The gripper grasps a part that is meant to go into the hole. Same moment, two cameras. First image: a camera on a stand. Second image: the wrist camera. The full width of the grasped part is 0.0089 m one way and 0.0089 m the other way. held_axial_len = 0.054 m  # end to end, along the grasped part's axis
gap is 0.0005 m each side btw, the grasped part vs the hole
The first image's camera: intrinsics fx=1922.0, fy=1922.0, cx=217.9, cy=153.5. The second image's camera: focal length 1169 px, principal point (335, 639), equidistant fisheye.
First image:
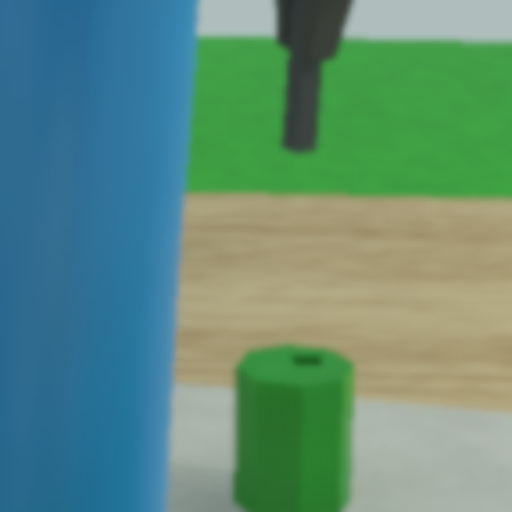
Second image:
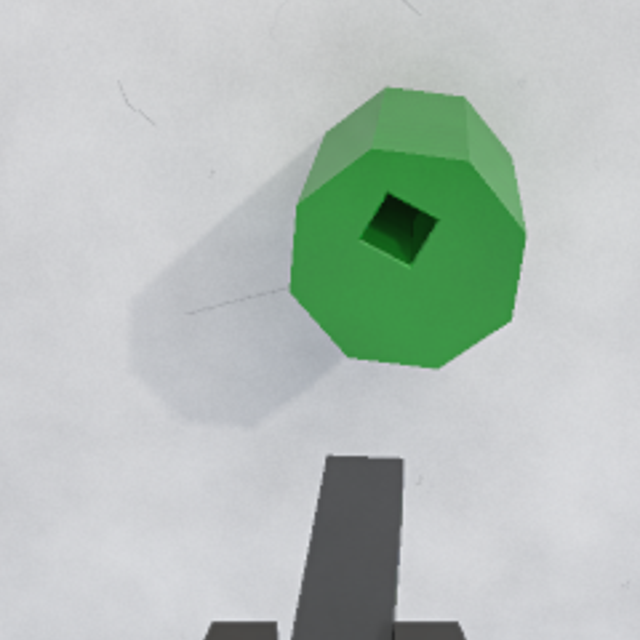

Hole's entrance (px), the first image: (306, 360)
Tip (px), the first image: (298, 150)
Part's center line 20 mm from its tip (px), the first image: (302, 94)
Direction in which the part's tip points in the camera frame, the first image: [-0.06, 0.97, 0.22]
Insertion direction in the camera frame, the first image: [-0.01, 0.97, 0.24]
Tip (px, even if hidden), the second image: (365, 488)
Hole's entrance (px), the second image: (399, 230)
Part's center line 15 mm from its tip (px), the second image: (356, 555)
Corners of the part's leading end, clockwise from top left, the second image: (332, 457), (398, 460), (396, 517), (332, 515)
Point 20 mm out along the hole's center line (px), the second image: (394, 270)
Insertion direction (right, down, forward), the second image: [0.09, -0.62, 0.78]
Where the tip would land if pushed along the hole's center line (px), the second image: (394, 257)
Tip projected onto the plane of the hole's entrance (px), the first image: (294, 362)

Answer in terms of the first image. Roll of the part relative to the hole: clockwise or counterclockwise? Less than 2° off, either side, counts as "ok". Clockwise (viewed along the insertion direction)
Counterclockwise

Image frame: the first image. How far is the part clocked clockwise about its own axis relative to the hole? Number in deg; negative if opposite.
-28

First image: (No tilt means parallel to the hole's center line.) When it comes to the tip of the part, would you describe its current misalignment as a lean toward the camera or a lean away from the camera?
Toward

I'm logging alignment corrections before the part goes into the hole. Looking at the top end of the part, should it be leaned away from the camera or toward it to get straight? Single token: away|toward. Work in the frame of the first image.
toward

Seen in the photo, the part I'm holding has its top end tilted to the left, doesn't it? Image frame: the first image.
No

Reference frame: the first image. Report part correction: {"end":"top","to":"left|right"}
{"end":"top","to":"left"}

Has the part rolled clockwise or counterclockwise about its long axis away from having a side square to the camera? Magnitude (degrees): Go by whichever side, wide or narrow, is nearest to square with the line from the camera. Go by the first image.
Hard to tell from this view: probably between 16° clockwise and 50° counterclockwise. A closer look or another angle would help.

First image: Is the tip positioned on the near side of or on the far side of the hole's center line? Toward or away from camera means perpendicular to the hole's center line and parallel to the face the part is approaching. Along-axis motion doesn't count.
Near side

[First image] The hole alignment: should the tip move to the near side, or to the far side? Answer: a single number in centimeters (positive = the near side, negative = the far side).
-0.2

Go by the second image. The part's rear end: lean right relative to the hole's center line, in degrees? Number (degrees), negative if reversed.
0
